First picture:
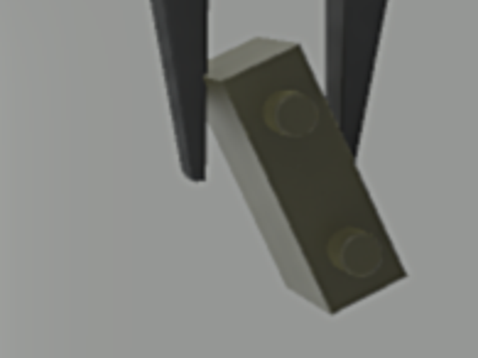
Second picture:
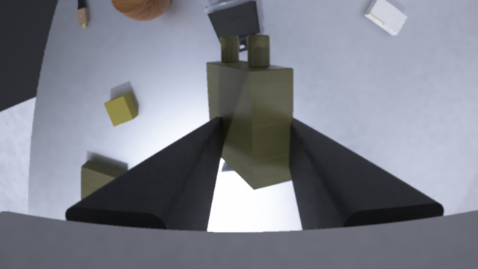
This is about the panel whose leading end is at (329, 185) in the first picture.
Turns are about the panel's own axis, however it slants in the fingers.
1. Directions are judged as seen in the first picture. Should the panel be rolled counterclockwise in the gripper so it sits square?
No
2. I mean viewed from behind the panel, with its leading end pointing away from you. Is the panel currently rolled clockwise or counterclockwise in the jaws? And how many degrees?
Clockwise, 25.5 deg
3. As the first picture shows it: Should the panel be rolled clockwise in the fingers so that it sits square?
Yes
